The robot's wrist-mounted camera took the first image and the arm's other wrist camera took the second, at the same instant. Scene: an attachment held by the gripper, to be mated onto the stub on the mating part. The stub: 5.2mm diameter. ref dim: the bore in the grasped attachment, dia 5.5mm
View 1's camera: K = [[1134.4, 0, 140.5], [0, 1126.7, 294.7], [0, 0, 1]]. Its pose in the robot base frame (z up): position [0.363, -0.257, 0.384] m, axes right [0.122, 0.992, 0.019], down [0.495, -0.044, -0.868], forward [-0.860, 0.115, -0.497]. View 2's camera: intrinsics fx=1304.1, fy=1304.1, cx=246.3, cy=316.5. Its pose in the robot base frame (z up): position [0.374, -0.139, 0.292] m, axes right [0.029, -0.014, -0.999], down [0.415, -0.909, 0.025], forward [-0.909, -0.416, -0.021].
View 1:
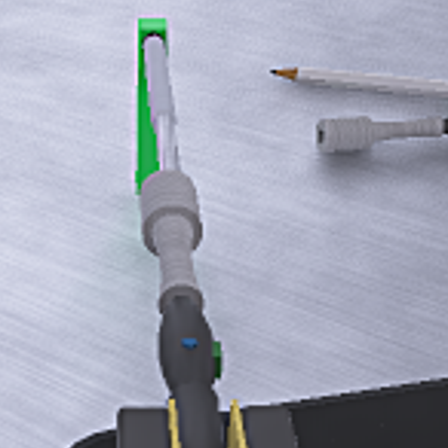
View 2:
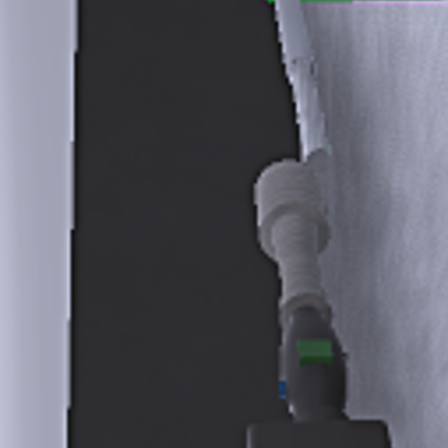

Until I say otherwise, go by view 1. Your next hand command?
Shift the attachment 1 mm to the right and 7 mm away from the viewer. Then slide it straight on.
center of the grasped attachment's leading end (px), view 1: [167, 194]
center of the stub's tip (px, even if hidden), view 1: [174, 204]
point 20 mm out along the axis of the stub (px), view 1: [179, 243]
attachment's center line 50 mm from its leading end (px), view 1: [181, 308]
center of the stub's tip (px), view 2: [319, 160]
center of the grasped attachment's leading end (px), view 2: [288, 190]
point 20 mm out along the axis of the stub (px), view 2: [327, 203]
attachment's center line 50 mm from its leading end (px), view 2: [306, 320]
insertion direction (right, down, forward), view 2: [-0.03, -0.50, 0.87]
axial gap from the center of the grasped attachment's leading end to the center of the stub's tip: 9 mm
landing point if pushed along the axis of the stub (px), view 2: [285, 172]
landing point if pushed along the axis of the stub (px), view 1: [165, 178]
